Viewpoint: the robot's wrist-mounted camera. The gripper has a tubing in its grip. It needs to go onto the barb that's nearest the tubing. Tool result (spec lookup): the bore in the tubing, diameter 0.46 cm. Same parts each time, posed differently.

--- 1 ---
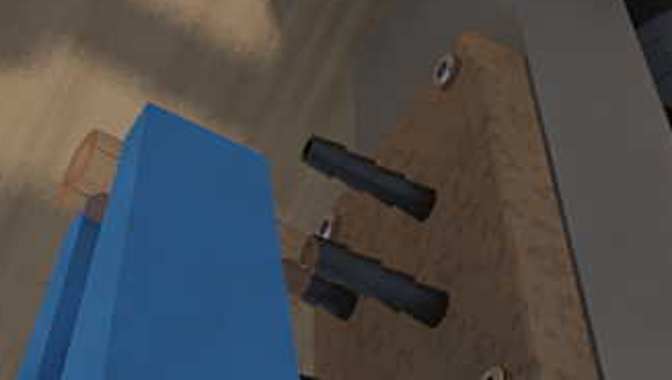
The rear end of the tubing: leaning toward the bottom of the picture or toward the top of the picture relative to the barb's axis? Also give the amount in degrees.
up, 2°
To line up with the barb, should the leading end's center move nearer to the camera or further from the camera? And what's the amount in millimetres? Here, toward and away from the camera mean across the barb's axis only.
further, 2.0 mm

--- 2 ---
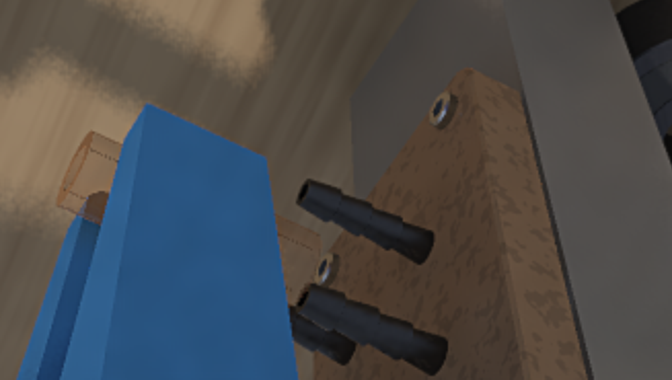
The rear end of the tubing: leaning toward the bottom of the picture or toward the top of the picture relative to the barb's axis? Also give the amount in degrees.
0°
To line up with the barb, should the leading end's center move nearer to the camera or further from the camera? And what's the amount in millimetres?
further, 1.6 mm

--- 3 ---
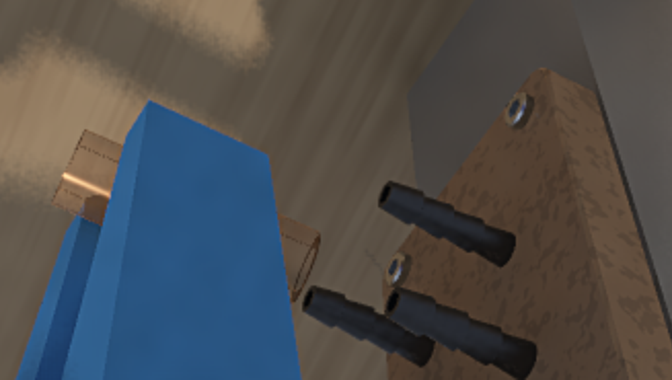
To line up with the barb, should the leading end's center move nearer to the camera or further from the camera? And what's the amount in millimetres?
further, 1.0 mm

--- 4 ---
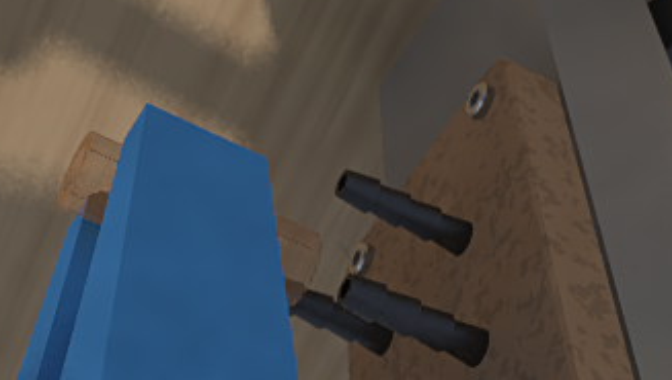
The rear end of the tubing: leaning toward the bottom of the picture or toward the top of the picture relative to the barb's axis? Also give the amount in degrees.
0°
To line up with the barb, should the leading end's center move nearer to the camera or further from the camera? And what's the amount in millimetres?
0.0 mm

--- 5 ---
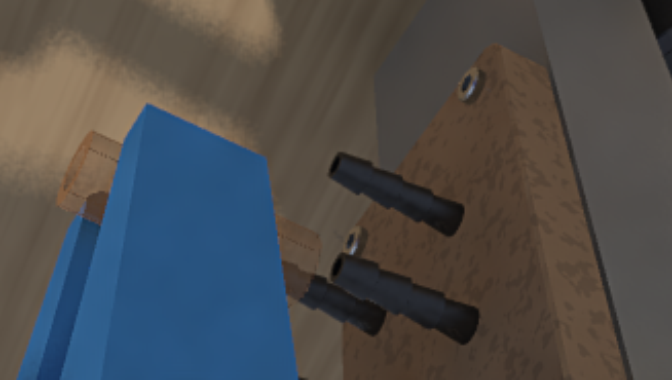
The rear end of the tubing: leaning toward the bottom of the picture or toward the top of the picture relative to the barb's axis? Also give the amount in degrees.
0°
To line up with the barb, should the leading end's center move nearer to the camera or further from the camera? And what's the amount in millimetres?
further, 2.6 mm

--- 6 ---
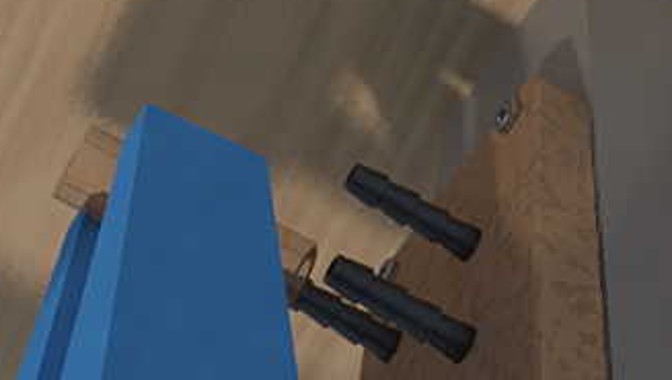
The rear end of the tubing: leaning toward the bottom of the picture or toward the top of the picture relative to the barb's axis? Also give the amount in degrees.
down, 2°
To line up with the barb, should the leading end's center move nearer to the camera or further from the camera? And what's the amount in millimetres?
further, 2.5 mm

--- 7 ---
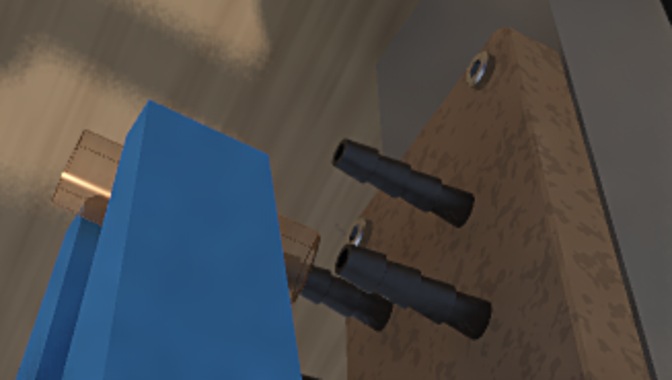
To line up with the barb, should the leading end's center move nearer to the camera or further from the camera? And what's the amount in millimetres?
nearer, 1.9 mm

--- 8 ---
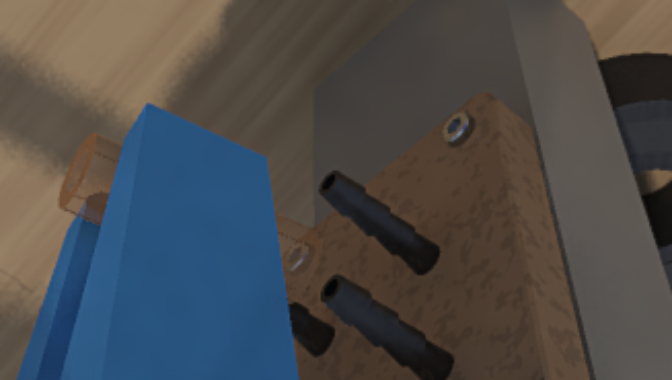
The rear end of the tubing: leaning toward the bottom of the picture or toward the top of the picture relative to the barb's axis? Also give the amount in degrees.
down, 12°
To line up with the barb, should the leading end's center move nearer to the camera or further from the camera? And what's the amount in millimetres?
nearer, 0.2 mm
